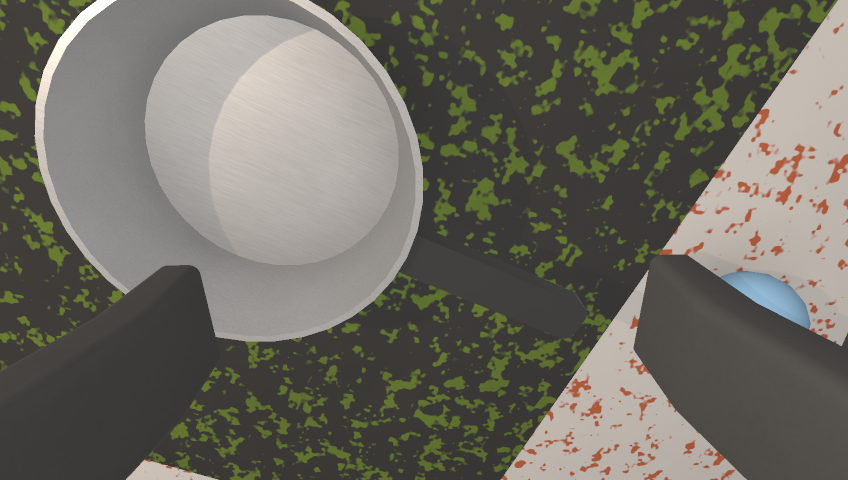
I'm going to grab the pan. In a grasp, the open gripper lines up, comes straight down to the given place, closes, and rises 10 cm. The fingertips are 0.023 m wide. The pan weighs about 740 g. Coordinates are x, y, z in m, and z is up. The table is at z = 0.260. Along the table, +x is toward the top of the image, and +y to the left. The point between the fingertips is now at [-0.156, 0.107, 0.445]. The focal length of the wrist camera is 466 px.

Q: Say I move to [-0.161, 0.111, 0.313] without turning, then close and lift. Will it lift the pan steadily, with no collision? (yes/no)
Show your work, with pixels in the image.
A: Open fingertips: [321, 167] and [508, 163]
Their height above the table: 0.053 m
Way in: clear.
The fingers overlap it by 0.012 m from their tips.
Width at the pads: 0.006 m
Once gripped, the pads press on it about 5° from head-on.
Weight: about 740 g
Center of mass: [272, 166], 0.077 m horizontally from the middle of where it's gripped
That's more twist than the pads can resist.
Answer: no
